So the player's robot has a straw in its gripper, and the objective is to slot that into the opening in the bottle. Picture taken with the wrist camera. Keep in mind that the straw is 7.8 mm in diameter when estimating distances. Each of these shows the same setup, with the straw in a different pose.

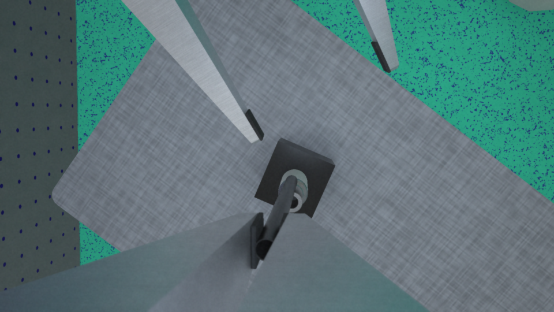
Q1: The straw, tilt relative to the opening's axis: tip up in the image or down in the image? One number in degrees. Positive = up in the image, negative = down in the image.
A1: 0
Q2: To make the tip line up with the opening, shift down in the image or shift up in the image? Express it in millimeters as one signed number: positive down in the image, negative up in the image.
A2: +20.5
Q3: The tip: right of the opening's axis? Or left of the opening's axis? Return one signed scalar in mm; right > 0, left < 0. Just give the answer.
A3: +0.6

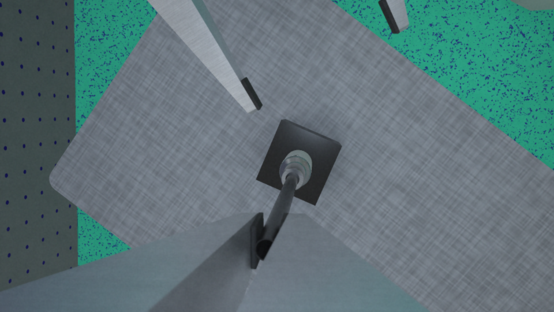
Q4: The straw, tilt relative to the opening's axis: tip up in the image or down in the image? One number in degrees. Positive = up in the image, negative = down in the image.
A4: 0
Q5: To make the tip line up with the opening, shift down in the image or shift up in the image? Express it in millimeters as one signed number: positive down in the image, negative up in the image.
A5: 0.0
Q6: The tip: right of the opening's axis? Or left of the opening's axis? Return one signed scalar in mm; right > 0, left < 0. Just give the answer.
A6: 0.0

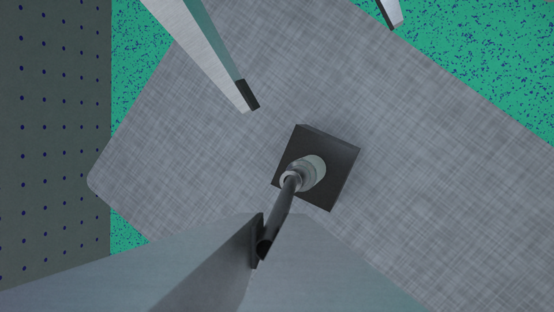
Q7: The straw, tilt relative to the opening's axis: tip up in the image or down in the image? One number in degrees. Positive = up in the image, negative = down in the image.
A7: +2
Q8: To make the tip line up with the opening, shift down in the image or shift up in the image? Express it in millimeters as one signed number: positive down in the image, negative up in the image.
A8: +0.9
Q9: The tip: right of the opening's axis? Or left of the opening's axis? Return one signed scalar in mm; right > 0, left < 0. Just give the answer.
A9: +1.4

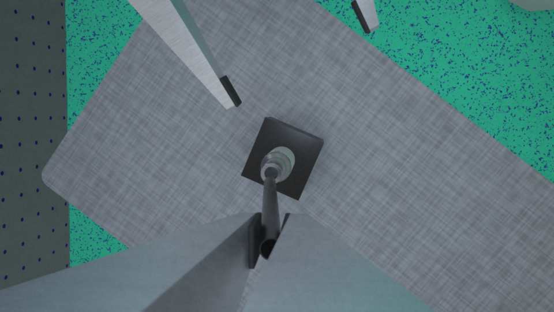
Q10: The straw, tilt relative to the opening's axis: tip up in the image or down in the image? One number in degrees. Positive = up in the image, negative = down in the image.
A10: 0
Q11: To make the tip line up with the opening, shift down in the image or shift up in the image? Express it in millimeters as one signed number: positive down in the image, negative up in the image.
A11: -3.2
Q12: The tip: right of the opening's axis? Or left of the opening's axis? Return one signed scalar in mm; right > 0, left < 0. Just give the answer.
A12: +1.1

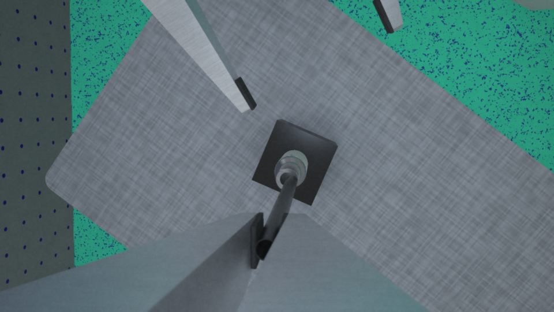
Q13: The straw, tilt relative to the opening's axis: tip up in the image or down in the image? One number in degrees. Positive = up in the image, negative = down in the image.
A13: 0
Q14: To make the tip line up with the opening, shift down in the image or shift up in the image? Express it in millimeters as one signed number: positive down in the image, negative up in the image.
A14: 0.0
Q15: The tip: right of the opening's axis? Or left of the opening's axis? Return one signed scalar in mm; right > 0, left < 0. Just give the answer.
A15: +3.6

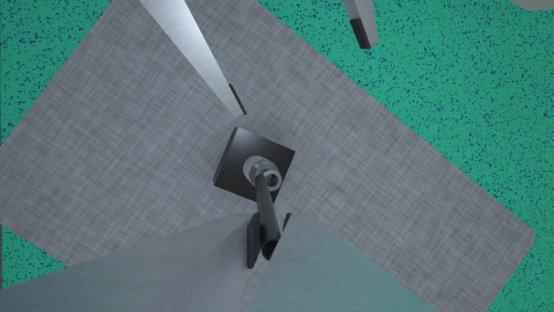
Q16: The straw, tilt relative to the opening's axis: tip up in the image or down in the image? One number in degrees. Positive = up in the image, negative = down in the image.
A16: +2
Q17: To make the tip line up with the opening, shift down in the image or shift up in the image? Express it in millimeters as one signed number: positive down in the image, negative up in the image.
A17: +3.4
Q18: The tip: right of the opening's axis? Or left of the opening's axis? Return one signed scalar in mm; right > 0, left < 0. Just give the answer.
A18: -11.4

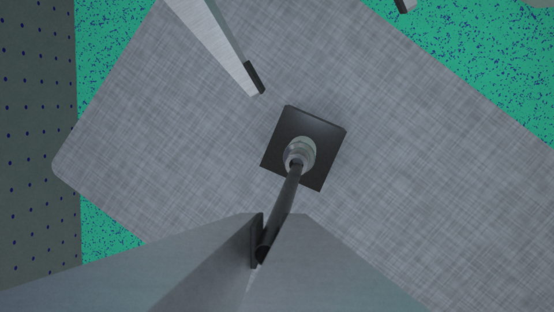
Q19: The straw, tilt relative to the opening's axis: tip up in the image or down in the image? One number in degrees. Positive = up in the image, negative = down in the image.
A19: +2
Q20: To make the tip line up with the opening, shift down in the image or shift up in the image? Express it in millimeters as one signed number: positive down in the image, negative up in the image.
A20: -1.8
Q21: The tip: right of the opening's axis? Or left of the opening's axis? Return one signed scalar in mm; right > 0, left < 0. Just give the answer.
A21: +0.6

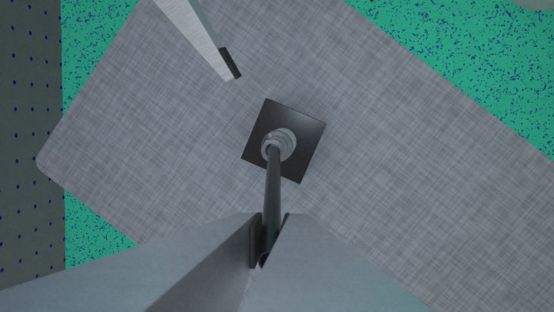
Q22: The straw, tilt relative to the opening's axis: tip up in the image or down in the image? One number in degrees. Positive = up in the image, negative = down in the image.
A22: +9
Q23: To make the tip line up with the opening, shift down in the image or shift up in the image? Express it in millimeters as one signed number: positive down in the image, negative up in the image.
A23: +0.1
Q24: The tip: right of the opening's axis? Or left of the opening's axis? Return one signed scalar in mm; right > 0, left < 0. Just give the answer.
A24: +2.6
